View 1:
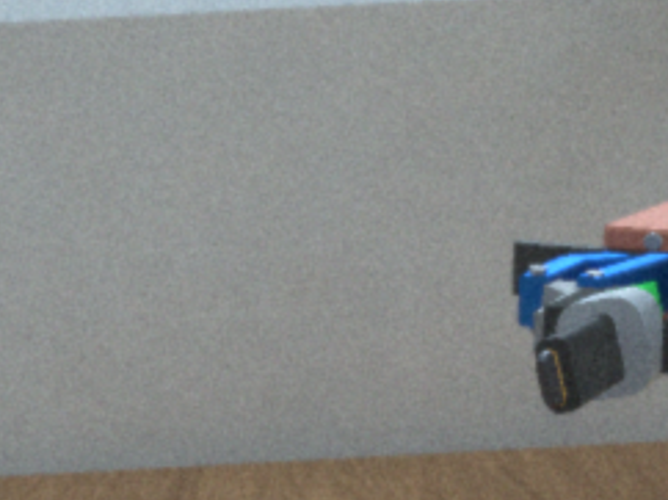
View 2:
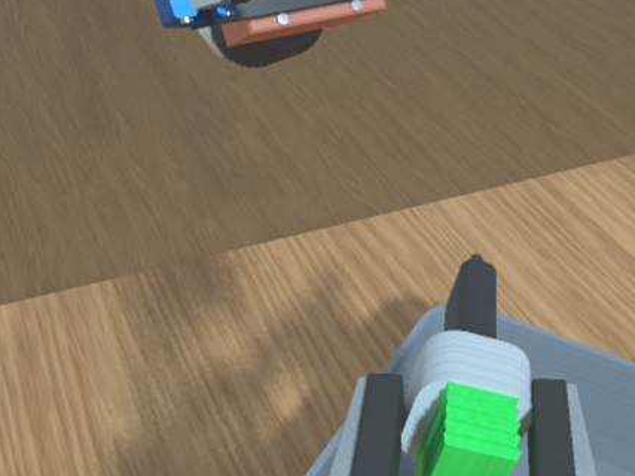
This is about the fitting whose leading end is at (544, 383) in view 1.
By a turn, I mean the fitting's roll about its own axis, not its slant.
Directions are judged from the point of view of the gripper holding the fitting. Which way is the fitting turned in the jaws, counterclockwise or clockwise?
clockwise
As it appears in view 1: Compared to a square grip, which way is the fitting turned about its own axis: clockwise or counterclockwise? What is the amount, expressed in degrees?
counterclockwise, 16°
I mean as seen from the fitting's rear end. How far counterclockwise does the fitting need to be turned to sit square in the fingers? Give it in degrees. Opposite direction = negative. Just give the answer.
+16
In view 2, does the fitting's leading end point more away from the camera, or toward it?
away
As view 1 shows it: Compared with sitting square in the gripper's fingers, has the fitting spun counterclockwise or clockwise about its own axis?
counterclockwise
